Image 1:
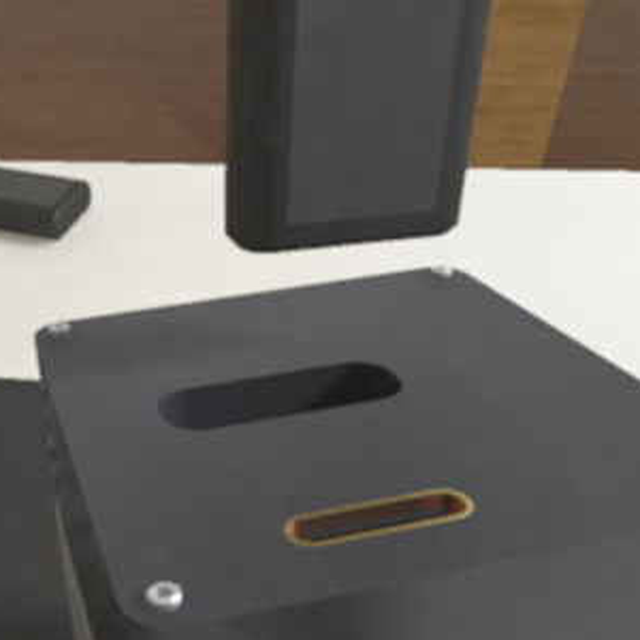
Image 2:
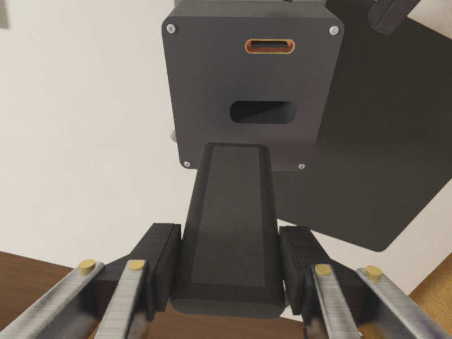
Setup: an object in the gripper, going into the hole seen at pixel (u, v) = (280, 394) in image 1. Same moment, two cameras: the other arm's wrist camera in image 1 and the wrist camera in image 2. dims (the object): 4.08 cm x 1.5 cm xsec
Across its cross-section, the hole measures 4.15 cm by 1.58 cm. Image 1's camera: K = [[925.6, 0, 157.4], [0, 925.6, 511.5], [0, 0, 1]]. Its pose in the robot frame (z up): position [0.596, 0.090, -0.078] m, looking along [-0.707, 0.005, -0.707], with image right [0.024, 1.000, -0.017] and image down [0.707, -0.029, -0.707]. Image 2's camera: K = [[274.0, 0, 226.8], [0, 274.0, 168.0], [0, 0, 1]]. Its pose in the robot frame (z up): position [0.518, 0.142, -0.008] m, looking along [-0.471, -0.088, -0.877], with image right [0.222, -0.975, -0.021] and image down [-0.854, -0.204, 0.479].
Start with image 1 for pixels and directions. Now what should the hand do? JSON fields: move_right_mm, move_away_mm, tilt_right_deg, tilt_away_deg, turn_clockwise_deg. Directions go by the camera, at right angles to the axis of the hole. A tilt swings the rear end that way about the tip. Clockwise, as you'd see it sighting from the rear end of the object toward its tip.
{"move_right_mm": -9.5, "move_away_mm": -20.7, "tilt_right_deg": -2, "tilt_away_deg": 0, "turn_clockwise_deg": 0}
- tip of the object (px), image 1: [341, 234]
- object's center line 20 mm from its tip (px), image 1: [351, 110]
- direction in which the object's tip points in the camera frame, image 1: [0.03, 0.83, 0.55]
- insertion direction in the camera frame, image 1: [0.07, 0.83, 0.55]
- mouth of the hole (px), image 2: [263, 112]
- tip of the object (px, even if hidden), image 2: [235, 152]
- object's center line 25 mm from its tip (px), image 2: [234, 180]
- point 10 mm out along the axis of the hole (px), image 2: [264, 121]
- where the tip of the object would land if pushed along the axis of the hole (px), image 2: [235, 133]
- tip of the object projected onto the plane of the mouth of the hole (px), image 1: [336, 344]
